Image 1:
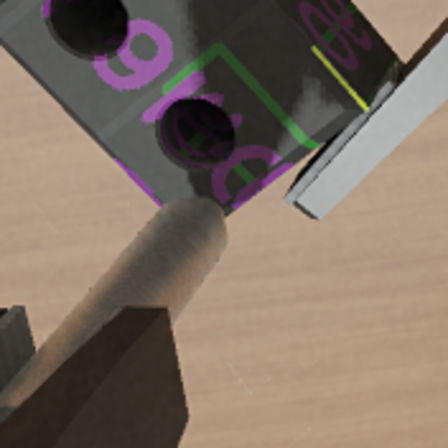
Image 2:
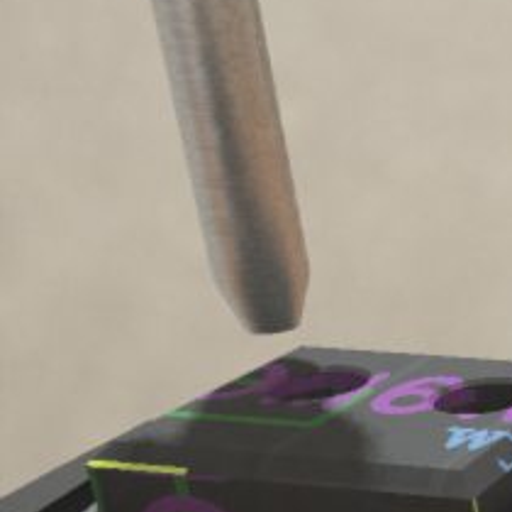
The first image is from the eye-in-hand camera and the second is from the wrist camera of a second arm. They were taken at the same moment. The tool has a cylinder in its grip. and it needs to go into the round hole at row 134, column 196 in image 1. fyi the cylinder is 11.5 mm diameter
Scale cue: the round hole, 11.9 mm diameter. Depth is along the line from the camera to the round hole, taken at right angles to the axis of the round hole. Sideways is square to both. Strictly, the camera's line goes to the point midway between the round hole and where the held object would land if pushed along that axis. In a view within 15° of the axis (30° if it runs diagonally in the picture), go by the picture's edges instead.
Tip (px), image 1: (203, 216)
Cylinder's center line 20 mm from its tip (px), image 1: (163, 267)
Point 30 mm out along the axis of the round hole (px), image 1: (132, 204)
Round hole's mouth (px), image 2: (317, 382)
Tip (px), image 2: (272, 326)
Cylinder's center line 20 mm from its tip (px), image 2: (241, 175)
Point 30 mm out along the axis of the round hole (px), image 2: (270, 145)
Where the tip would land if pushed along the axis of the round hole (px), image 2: (279, 360)
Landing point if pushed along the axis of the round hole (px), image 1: (211, 205)
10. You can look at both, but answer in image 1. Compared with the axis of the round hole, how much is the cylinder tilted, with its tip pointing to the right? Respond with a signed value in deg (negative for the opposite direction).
0
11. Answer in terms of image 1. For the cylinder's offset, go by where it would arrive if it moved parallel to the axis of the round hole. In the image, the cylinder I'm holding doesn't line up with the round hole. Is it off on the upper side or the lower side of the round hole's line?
lower
